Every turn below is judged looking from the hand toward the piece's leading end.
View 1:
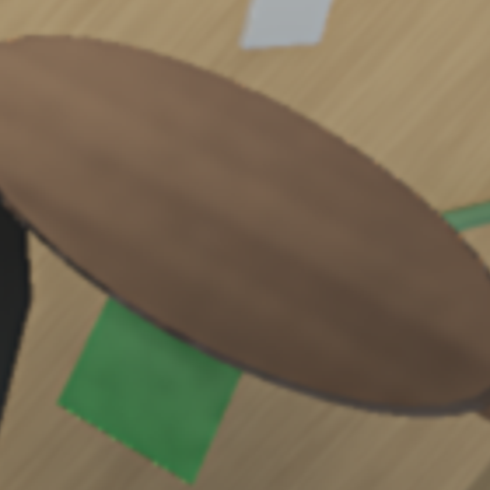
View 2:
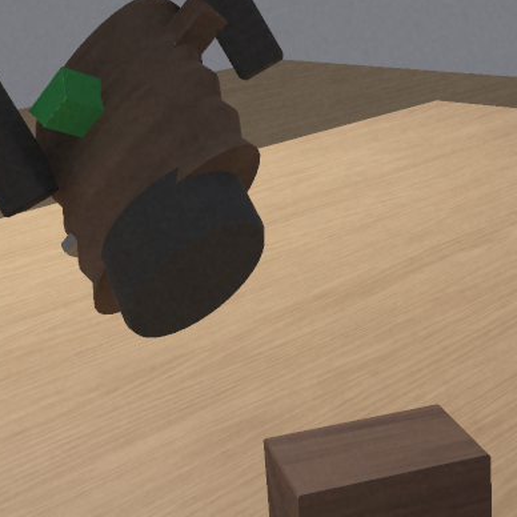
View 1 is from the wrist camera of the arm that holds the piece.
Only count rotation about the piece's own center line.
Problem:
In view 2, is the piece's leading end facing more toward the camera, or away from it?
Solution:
Toward
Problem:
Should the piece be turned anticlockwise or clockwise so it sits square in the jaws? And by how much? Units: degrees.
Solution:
27° anticlockwise
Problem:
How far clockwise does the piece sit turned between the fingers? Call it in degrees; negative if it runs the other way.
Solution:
27
